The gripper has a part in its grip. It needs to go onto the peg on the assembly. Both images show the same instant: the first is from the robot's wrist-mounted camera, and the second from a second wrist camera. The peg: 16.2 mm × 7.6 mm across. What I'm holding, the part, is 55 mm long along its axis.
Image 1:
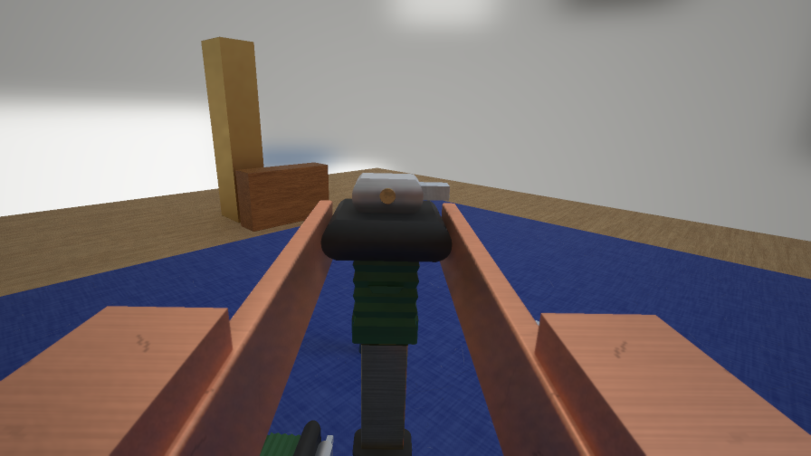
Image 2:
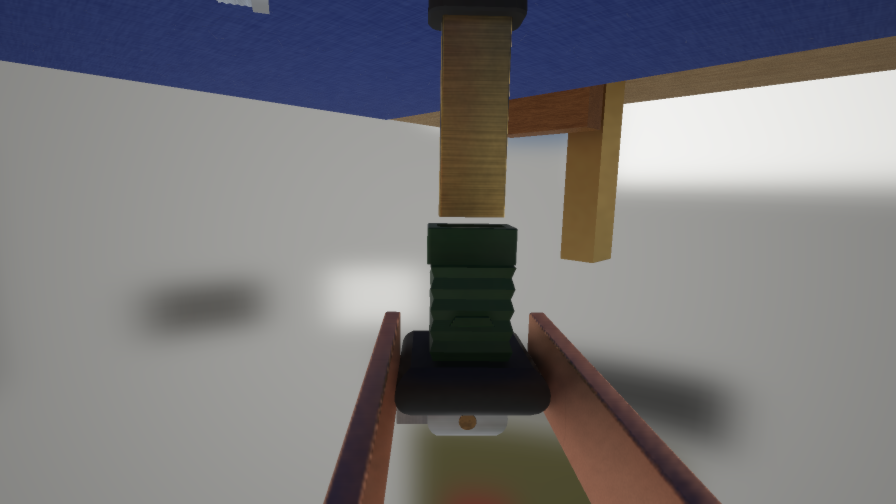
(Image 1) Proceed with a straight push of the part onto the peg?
Yes. It's lined up and straight, so slide it straight on.
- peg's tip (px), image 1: [384, 339]
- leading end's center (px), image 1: [384, 333]
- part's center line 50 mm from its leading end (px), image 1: [387, 193]
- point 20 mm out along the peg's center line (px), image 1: [385, 287]
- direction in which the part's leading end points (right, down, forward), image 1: [-0.03, 0.95, 0.31]
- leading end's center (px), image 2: [470, 225]
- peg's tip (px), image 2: [470, 216]
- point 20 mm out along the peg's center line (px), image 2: [468, 292]
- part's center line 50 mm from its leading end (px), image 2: [465, 406]
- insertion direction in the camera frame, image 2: [0.01, -0.99, -0.16]
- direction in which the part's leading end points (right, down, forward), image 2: [0.01, -0.99, -0.16]
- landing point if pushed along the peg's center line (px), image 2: [470, 216]
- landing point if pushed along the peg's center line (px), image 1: [384, 339]
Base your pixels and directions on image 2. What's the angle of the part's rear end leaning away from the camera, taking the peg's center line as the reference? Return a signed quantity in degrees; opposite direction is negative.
0
